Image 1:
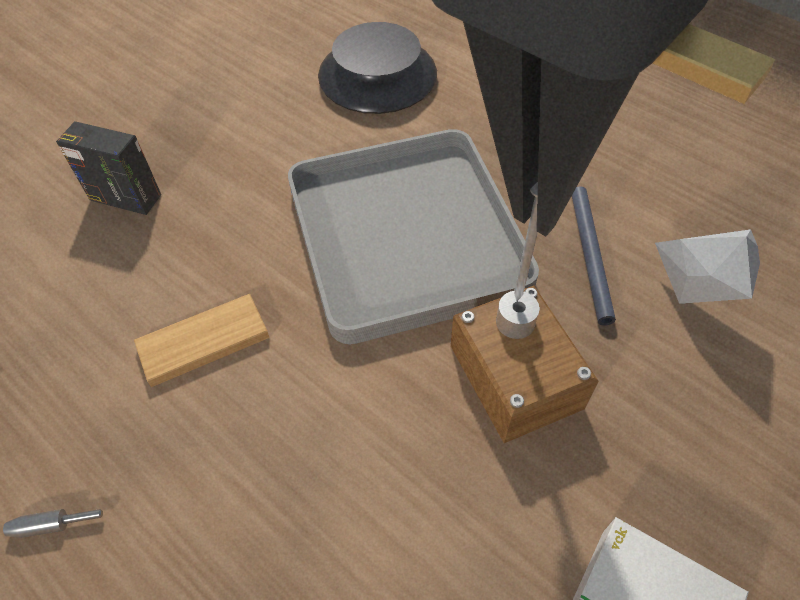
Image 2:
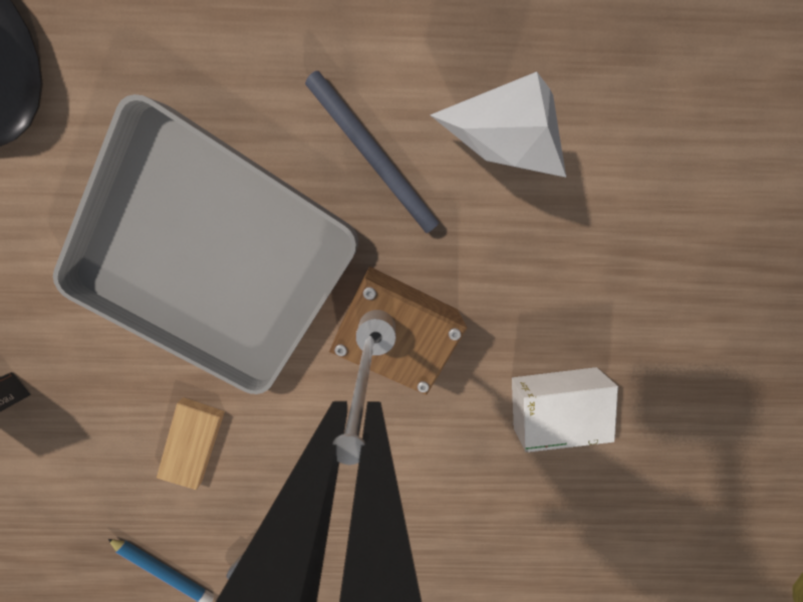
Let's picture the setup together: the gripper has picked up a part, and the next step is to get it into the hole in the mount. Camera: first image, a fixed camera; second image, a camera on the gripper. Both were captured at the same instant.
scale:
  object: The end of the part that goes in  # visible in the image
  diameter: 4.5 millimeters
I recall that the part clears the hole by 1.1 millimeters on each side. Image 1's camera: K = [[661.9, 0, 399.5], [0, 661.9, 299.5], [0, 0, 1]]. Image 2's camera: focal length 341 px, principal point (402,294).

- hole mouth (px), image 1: (519,307)
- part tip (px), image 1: (516,301)
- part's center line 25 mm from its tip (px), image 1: (523,270)
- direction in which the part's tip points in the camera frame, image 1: [0.01, 0.57, 0.82]
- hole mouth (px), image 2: (375,337)
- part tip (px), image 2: (370,336)
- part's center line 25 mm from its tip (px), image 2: (366,360)
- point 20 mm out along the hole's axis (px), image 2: (372,355)
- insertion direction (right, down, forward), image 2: [-0.01, -0.29, 0.96]
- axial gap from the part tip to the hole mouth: 1.5 mm
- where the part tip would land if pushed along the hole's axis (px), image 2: (370,335)
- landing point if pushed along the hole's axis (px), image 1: (516,302)
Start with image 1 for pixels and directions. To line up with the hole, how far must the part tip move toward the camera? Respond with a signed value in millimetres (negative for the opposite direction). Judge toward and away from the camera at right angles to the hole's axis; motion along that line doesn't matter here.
2.0
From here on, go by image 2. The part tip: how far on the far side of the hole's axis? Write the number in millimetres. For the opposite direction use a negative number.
-0.8
